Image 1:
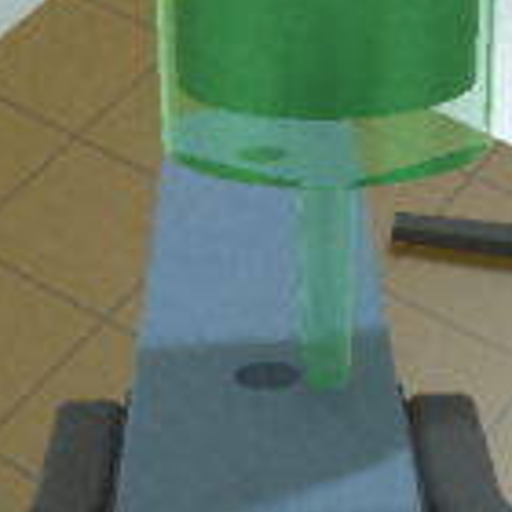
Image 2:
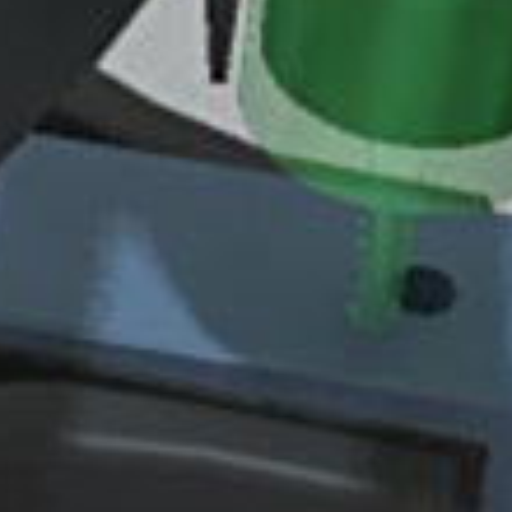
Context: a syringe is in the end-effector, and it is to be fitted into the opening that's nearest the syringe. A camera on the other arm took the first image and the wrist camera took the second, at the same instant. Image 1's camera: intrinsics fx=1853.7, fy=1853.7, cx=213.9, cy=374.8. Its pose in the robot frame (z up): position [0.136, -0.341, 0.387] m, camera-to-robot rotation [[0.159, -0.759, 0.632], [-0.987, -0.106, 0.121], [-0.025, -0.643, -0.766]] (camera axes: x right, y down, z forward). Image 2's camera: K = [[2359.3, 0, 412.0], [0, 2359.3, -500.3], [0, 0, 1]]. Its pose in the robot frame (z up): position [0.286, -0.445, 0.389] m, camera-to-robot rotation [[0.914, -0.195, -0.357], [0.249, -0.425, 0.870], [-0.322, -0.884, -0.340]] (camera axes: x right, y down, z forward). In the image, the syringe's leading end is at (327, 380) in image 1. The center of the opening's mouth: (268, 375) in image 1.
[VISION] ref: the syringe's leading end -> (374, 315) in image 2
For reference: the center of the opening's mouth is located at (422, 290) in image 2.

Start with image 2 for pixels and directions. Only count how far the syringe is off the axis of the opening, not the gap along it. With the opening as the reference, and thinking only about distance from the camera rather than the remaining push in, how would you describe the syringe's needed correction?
Further from the camera
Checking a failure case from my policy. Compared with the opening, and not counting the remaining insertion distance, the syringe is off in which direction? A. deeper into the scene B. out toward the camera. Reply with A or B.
B
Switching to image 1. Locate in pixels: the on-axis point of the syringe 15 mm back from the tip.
(326, 172)
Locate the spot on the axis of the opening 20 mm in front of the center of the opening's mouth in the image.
(262, 100)
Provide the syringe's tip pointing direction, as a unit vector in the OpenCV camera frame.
[0.03, 0.91, 0.41]
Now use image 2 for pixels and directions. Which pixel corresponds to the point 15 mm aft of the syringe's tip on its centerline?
(400, 131)
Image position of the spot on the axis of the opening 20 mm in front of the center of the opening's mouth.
(459, 46)
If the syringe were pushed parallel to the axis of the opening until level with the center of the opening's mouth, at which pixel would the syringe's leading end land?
(372, 325)
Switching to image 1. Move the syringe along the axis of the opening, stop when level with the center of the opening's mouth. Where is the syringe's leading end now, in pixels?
(327, 391)
